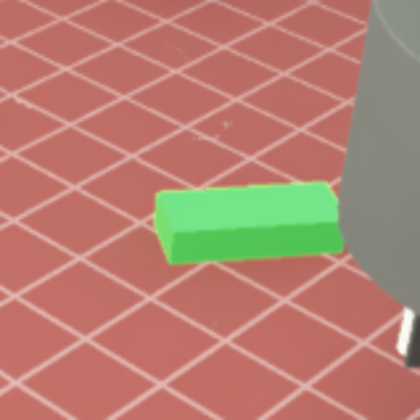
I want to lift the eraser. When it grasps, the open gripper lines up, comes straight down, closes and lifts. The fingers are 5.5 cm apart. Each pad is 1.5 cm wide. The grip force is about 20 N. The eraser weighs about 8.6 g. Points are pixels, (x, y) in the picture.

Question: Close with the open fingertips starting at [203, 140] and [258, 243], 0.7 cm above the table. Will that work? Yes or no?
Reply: Yes
